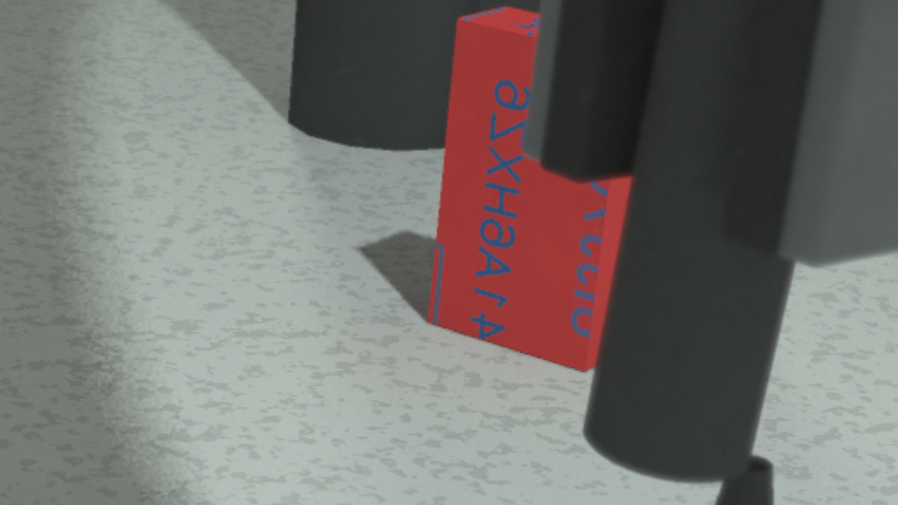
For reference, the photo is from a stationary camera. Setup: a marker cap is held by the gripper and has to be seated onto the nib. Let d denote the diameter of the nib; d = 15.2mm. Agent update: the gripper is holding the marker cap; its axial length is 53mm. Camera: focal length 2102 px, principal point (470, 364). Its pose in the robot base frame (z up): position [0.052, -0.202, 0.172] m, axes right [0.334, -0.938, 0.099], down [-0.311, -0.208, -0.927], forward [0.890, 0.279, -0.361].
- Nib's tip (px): (751, 463)
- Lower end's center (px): (665, 446)
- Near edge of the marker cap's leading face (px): (658, 480)
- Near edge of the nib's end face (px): (750, 471)
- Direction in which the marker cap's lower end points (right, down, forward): [-0.16, 0.91, 0.38]
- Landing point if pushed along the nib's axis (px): (662, 466)
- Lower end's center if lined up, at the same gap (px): (755, 443)
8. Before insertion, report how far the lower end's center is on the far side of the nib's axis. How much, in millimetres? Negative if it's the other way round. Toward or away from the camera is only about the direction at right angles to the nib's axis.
-4.5
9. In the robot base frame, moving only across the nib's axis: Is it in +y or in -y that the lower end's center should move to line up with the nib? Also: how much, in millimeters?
-y, 8.2 mm
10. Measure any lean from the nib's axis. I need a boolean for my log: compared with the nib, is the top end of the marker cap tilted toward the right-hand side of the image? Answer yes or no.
yes
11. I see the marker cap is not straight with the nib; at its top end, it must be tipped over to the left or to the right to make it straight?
It must be tipped to the left.
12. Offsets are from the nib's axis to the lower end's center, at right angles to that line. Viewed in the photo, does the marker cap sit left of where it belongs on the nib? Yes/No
Yes
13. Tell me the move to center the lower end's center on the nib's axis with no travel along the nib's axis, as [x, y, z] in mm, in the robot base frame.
[6.1, -8.2, 0.0]
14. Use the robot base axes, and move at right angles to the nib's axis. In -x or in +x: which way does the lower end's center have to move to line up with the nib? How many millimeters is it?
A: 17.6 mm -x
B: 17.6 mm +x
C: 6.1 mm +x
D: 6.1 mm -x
C
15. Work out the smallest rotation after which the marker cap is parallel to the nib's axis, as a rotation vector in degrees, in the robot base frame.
[-4, 0, 0]
